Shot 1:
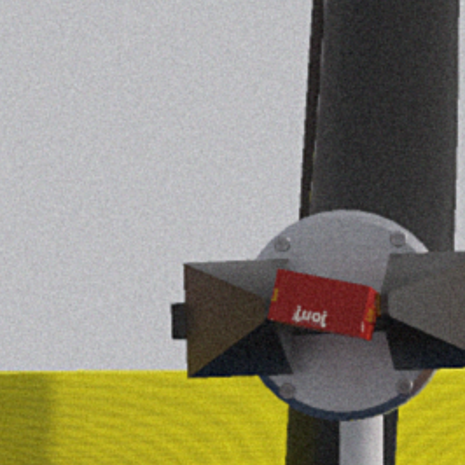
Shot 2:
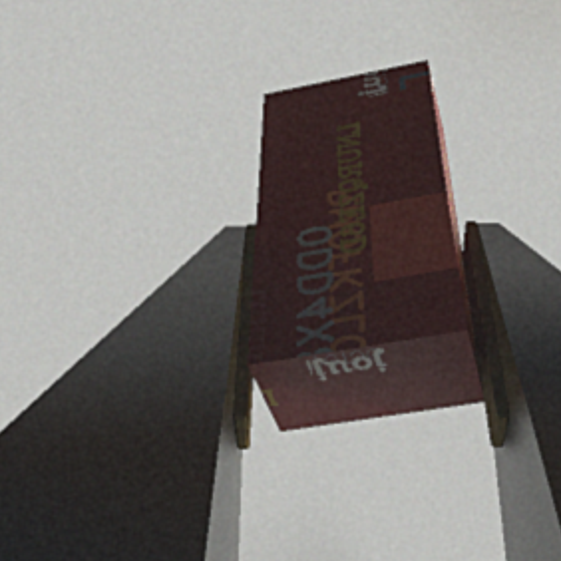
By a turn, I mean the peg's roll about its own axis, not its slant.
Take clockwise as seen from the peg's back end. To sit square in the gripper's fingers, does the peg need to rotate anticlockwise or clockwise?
Clockwise

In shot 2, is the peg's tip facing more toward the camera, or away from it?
Away

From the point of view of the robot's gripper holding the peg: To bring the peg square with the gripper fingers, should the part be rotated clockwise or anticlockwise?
Clockwise

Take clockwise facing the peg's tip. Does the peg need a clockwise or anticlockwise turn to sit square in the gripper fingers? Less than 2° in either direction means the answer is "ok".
Anticlockwise
